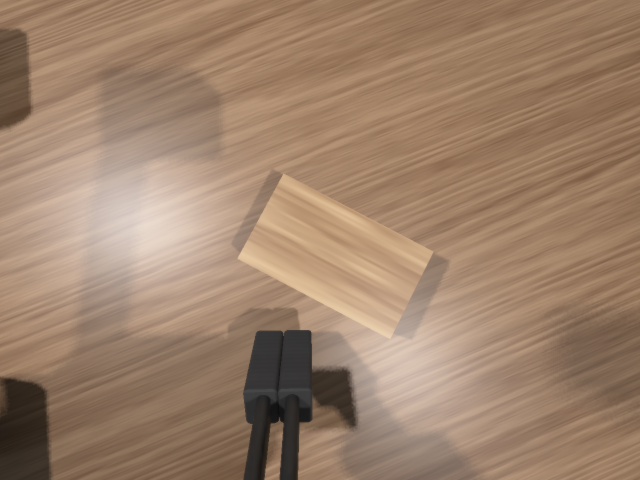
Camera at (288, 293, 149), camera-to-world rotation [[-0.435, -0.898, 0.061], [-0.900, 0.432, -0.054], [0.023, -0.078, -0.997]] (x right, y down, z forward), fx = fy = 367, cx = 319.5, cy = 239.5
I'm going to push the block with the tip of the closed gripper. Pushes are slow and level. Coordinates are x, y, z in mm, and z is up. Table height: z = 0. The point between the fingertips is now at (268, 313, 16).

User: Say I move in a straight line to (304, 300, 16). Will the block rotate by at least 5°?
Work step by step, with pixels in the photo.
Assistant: The push goes from (284, 344) to (273, 236).
In the photo, it goes mostly up.
The center of mass is at (334, 256).
The push's line passes left of the center of mass.
Pushing up, left of the center of mass, turns it clockwise.
Answer: Yes
